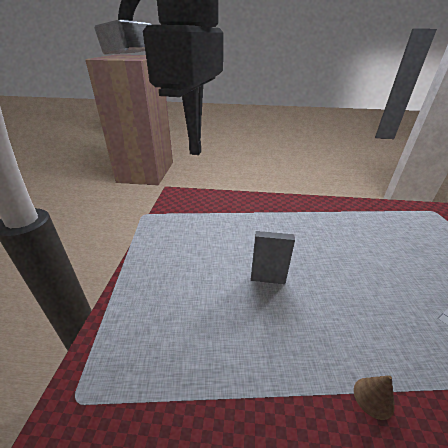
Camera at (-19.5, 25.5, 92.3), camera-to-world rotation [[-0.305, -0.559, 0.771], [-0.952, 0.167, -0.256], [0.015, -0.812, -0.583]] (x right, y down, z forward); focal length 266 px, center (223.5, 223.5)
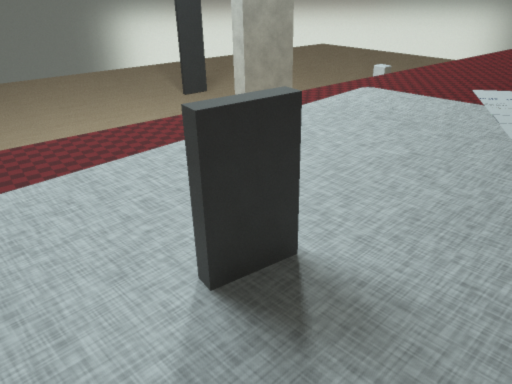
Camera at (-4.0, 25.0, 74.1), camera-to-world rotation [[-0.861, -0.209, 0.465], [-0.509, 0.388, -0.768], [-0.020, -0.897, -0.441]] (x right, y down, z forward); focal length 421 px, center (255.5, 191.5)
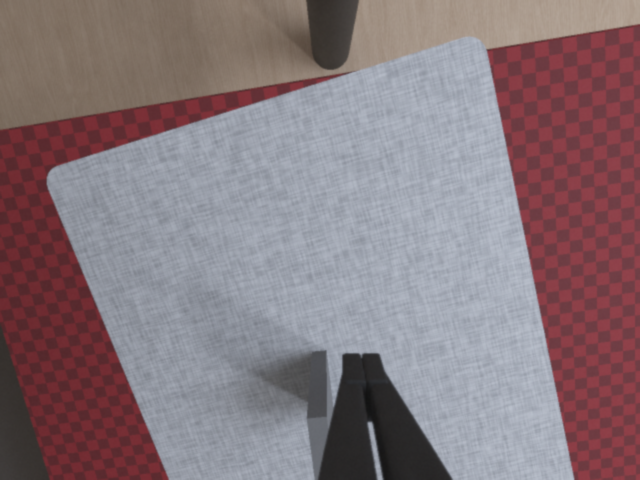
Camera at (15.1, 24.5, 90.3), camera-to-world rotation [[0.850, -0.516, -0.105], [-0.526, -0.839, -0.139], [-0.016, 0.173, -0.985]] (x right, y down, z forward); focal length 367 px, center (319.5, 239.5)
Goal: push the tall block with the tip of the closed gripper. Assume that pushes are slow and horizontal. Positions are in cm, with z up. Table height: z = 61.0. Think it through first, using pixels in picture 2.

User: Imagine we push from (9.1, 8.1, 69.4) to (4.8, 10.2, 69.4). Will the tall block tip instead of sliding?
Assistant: Center of mass: (247, 189)
Path: (204, 92) to (257, 112)
The push is 8.4 cm up, and the edge of the base is 0.6 cm past the center of mass.
Tipping takes table friction over about 0.1, and most tables have more.
Answer: Yes
